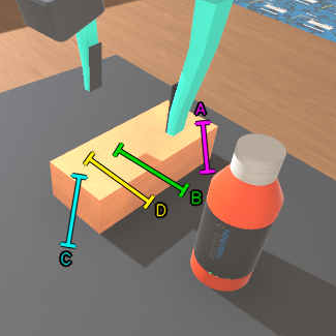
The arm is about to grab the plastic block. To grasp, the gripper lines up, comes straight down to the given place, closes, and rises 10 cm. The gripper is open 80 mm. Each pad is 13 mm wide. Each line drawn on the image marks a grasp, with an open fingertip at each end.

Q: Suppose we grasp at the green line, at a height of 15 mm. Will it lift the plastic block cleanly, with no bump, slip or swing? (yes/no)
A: no
